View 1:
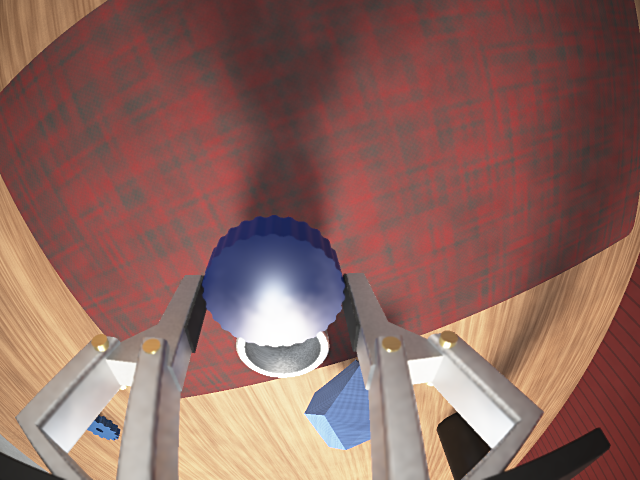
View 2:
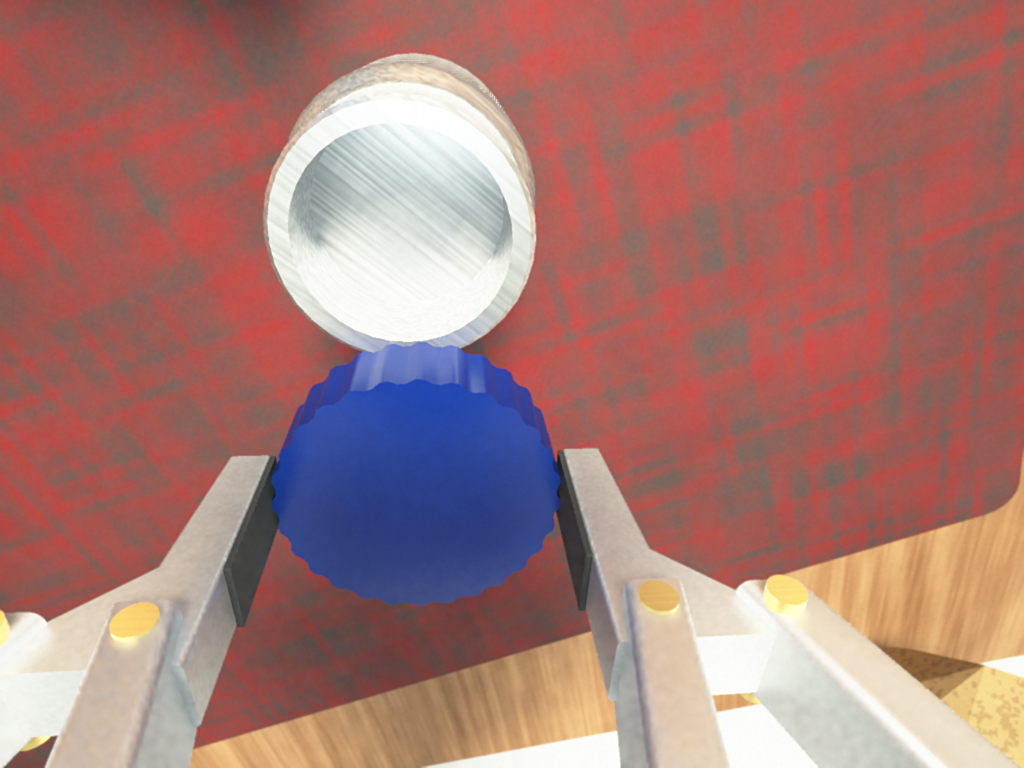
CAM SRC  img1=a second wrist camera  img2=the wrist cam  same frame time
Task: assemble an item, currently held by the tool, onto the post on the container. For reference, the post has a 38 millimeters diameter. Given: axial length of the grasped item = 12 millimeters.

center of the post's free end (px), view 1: (282, 350)
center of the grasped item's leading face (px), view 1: (274, 275)
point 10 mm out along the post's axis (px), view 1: (283, 369)
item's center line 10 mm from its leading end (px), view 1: (273, 293)
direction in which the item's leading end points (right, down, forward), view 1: [-0.09, -0.48, 0.87]
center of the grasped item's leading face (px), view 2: (422, 458)
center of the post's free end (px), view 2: (402, 241)
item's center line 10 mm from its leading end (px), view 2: (420, 496)
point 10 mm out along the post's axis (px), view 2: (397, 264)
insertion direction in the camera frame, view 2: [-0.09, -0.49, 0.87]
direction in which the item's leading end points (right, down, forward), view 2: [-0.09, -0.48, 0.87]
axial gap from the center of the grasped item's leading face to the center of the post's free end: 0.4 mm
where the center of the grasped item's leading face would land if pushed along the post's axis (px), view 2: (422, 457)
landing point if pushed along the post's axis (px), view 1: (274, 274)
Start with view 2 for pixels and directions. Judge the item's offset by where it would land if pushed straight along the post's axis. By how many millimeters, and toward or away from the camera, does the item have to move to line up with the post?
36.9 mm toward the camera.
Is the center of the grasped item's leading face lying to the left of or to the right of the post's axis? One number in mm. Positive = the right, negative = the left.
+6.4
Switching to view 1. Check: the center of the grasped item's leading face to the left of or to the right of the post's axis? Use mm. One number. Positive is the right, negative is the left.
-3.3
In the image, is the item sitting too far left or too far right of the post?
Left
